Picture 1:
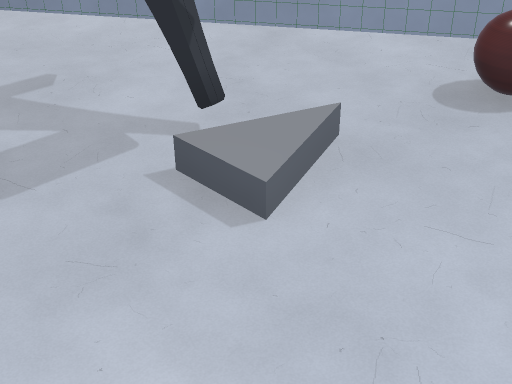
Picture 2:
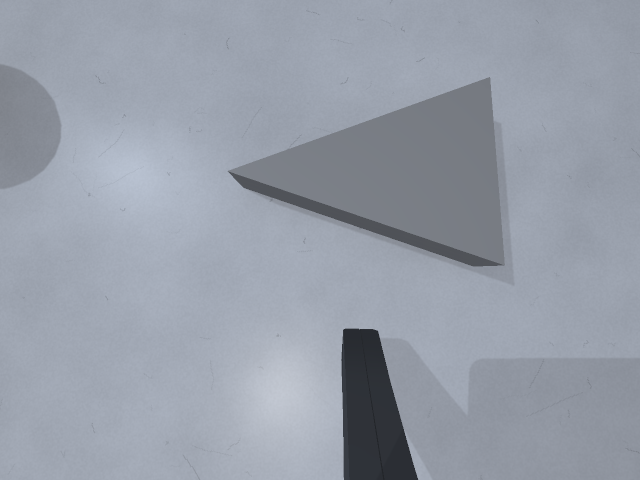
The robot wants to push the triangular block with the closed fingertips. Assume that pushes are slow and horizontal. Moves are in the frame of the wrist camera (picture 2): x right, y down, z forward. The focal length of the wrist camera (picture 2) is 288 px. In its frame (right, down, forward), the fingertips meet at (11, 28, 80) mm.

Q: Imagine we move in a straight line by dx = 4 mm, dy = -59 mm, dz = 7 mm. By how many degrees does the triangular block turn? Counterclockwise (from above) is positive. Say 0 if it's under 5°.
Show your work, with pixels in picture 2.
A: The push goes from (358, 340) to (368, 136).
In picture 2, it goes mostly up.
The center of mass is at (398, 178). Projected to the push's height, it's at (402, 174).
The push's line passes left of the center of mass.
Pushing up, left of the center of mass, turns it clockwise.
Answer: -35
